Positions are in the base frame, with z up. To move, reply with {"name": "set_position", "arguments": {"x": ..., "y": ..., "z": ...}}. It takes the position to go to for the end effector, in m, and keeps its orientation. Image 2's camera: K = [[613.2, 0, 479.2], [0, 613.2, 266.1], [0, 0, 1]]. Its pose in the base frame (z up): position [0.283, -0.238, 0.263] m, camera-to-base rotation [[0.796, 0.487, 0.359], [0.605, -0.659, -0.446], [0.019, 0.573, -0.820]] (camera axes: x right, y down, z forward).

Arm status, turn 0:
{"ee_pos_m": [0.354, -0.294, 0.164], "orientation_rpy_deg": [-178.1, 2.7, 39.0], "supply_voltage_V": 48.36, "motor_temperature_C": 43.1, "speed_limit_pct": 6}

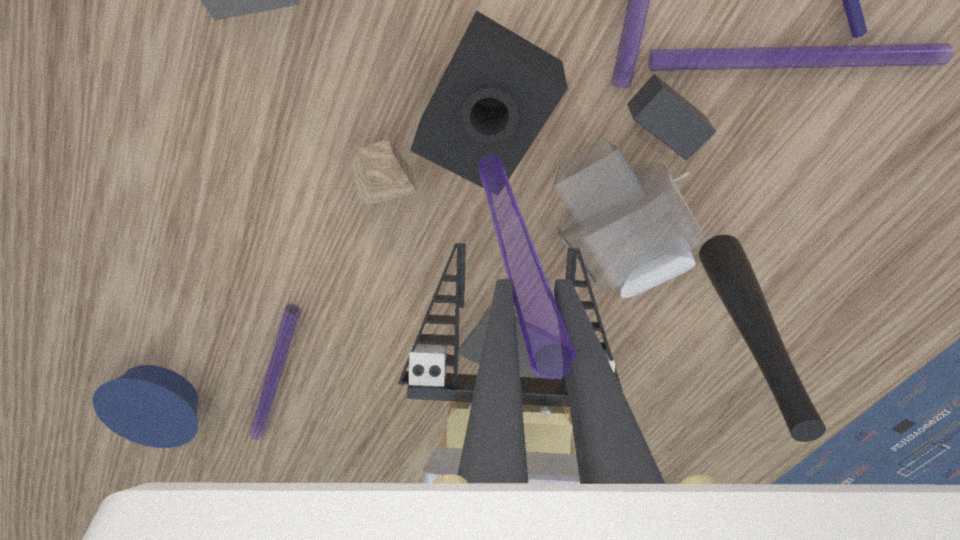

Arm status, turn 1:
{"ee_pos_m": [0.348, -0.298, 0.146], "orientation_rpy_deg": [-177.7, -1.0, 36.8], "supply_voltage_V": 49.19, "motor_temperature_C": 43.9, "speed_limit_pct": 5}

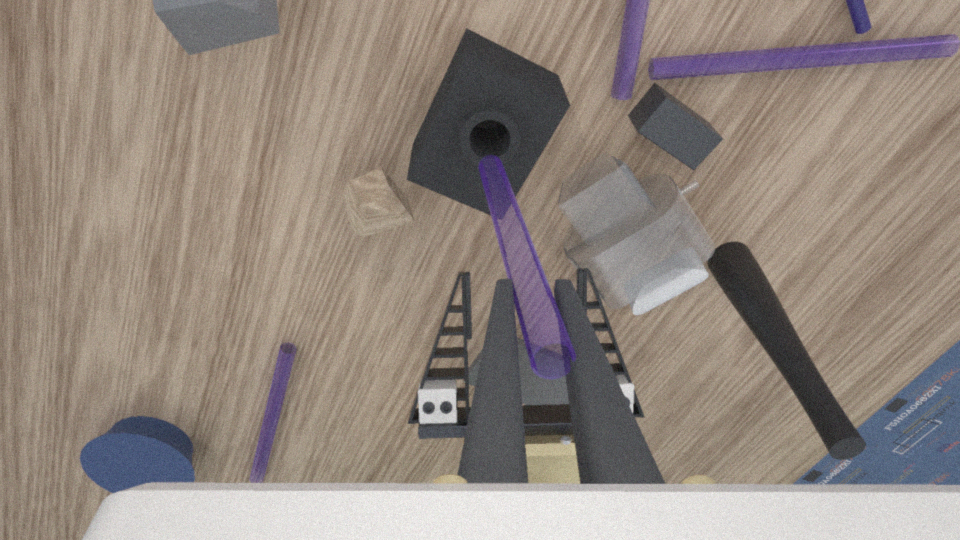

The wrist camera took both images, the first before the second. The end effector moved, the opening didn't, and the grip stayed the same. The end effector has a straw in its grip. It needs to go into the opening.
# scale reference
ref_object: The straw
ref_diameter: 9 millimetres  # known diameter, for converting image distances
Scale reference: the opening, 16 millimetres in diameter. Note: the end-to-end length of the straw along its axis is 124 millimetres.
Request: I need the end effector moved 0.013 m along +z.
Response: {"name": "set_position", "arguments": {"x": 0.348, "y": -0.298, "z": 0.159}}
